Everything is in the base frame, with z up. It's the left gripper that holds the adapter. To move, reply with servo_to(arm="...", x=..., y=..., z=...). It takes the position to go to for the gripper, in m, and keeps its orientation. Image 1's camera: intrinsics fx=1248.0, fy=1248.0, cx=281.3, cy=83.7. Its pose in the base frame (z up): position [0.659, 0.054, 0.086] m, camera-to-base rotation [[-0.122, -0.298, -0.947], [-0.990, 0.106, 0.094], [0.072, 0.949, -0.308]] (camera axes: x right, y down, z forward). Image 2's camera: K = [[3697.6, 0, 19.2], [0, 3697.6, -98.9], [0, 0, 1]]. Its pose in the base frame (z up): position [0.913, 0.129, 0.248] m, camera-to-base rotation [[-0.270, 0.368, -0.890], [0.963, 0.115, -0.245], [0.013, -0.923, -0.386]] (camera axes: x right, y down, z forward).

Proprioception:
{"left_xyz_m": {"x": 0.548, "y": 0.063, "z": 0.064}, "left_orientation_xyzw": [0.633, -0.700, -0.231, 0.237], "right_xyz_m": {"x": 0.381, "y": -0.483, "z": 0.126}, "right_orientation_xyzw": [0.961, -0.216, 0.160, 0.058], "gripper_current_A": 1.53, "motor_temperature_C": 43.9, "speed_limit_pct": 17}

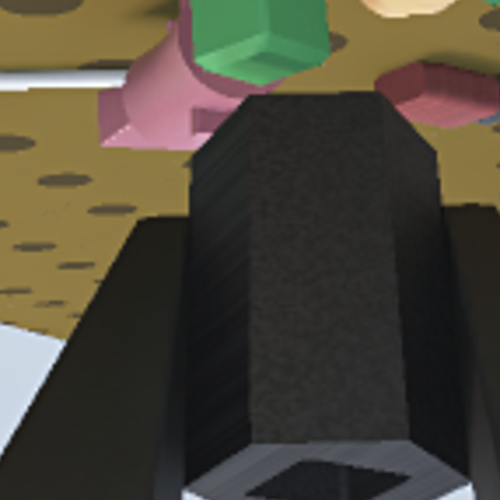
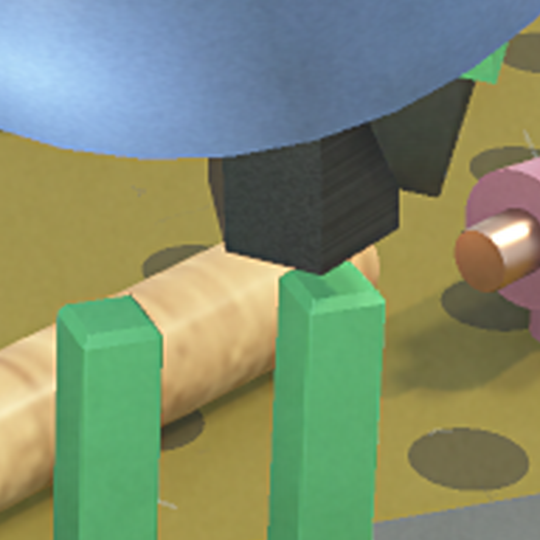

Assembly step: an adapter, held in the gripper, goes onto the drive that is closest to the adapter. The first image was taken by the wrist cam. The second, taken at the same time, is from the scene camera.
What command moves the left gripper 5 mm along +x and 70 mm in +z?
servo_to(arm="left", x=0.553, y=0.063, z=0.134)

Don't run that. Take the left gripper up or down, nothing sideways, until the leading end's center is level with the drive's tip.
servo_to(arm="left", x=0.548, y=0.063, z=0.056)
